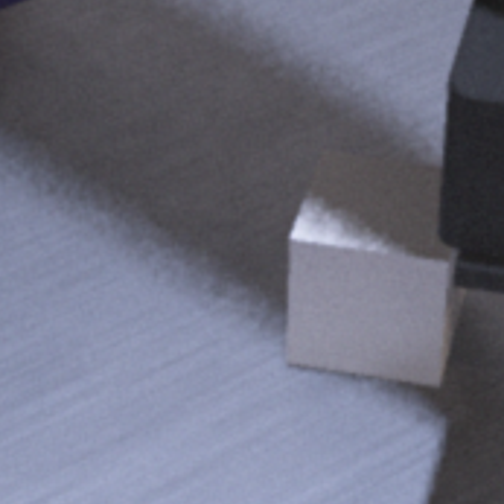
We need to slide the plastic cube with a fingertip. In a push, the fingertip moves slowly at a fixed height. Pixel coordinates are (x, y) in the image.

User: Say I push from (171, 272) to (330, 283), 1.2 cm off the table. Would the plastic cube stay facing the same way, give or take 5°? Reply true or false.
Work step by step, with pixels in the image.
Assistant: In the image, it goes mostly right.
The center of mass is at (380, 267). Projected to the push's height, it's at (379, 287).
The push's line passes through the center of mass.
Pushing right, through the center of mass, slides it with almost no turn.
Answer: true
